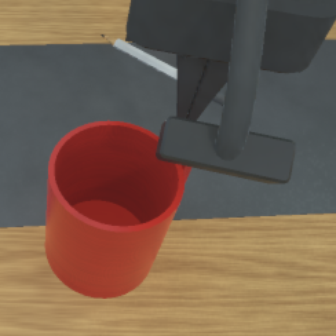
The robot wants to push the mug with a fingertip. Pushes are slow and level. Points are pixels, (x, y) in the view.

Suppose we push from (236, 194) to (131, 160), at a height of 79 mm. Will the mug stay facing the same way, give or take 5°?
No.
